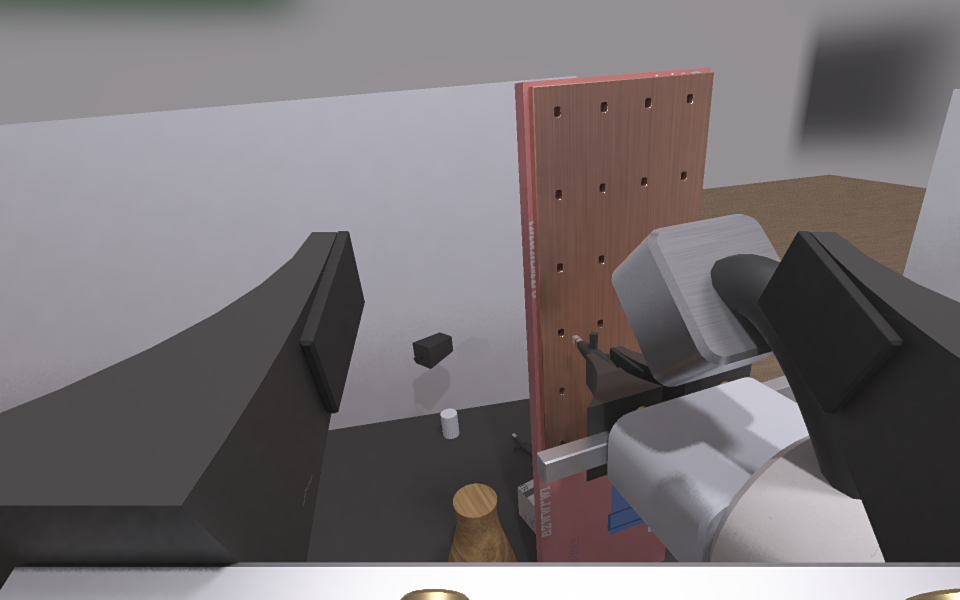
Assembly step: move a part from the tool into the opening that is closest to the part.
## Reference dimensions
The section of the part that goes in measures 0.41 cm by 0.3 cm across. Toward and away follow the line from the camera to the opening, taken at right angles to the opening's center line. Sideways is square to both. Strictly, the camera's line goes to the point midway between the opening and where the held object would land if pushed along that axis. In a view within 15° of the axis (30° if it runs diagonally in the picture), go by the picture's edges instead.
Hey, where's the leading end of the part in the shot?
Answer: [574, 339]
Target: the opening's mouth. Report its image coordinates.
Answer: [561, 332]
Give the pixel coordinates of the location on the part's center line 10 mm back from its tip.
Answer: [584, 347]
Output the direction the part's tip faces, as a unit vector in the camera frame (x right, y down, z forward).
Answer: [-0.27, -0.34, 0.90]
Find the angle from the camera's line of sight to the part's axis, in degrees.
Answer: 38°
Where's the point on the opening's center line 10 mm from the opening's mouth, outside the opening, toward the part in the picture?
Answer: [570, 340]
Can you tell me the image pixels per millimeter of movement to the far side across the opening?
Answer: 1.6
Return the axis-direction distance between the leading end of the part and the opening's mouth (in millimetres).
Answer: 10 mm
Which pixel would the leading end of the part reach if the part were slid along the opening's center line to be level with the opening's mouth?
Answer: [564, 330]
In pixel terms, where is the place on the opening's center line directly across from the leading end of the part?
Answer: [571, 341]
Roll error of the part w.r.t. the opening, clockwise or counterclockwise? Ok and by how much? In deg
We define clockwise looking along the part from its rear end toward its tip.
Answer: Hard to tell from this view: probably between 18° clockwise and 18° counterclockwise. A closer look or another angle would help.
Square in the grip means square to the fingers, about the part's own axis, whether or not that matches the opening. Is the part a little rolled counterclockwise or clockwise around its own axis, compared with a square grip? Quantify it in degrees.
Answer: Hard to tell from this view: probably between 19° clockwise and 17° counterclockwise. I'd look again from closer, or from another side.
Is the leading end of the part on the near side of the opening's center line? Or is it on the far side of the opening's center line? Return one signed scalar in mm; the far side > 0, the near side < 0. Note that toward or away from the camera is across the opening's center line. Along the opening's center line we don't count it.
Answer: 1
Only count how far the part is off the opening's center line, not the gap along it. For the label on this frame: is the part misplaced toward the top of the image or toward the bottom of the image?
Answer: Top
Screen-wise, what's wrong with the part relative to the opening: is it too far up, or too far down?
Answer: It's too far up on the screen.
